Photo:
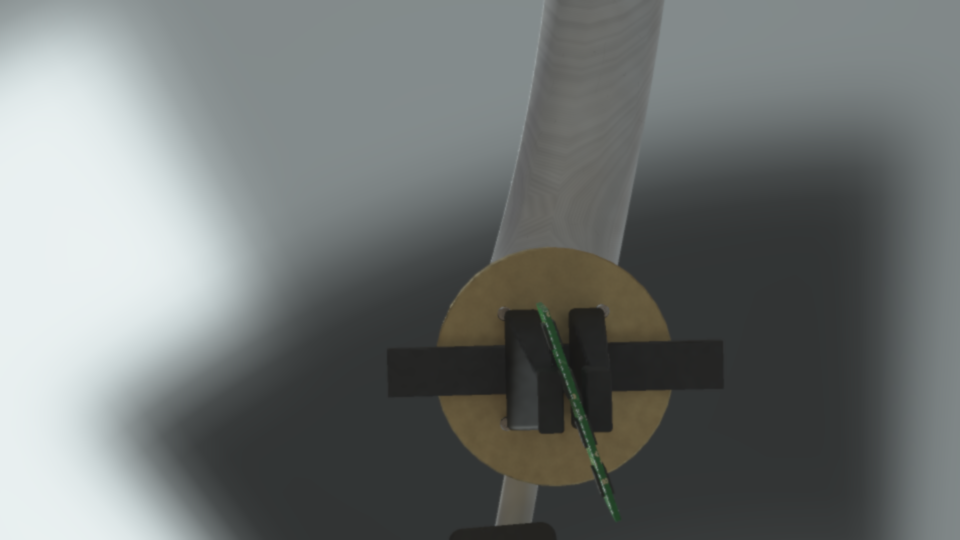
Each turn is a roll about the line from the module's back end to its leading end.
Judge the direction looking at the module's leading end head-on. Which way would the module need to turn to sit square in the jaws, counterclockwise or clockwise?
Clockwise

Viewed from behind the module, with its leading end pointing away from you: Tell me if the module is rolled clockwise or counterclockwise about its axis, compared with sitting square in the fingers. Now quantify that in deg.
17.8 degrees clockwise

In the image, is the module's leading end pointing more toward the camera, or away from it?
Toward
